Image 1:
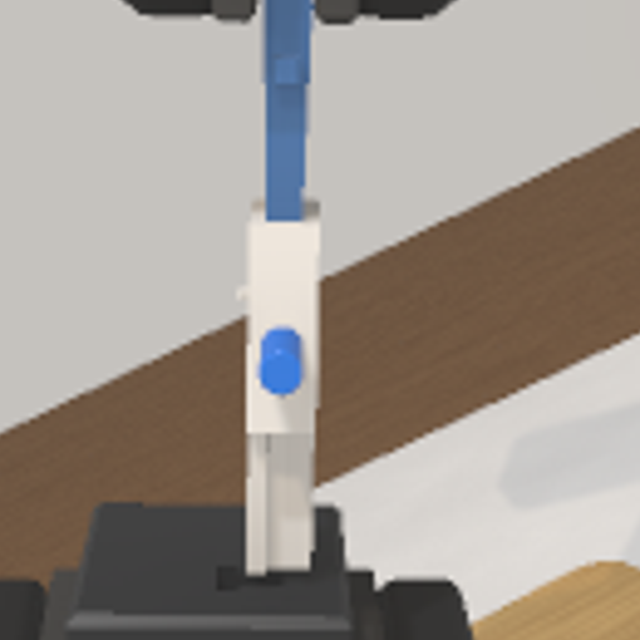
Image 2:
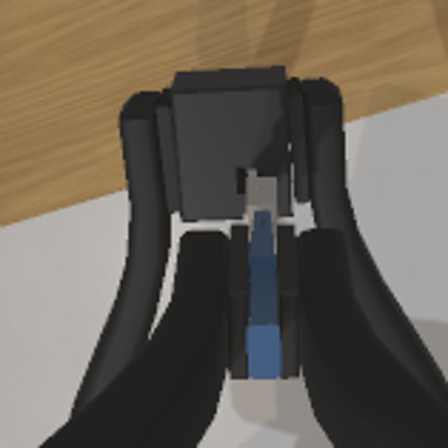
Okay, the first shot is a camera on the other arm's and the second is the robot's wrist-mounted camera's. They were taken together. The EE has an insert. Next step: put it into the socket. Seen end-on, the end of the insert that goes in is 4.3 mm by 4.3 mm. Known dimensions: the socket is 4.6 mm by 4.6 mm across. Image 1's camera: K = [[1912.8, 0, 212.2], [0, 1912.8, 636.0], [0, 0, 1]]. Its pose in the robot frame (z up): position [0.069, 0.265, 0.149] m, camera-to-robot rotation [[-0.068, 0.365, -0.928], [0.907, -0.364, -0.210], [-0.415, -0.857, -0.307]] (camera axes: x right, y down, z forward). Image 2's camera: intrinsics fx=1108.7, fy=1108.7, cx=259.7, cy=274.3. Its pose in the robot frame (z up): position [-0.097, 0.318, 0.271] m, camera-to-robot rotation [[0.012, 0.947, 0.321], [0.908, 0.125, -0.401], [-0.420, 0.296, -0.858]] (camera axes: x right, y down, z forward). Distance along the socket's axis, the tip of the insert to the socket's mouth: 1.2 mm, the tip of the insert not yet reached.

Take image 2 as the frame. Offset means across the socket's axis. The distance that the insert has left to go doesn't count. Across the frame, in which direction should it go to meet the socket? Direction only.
left
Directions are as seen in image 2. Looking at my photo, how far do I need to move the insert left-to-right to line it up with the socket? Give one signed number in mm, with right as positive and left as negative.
-2 mm
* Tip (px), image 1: [279, 563]
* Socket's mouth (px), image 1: [249, 578]
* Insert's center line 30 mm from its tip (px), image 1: [286, 111]
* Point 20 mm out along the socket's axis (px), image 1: [252, 290]
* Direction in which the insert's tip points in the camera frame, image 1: [0.00, 0.91, 0.41]
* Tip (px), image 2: [262, 181]
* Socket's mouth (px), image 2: [250, 180]
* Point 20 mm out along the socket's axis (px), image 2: [249, 218]
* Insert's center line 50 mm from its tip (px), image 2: [263, 300]
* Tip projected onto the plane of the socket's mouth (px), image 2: [262, 179]
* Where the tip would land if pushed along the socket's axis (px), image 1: [278, 579]
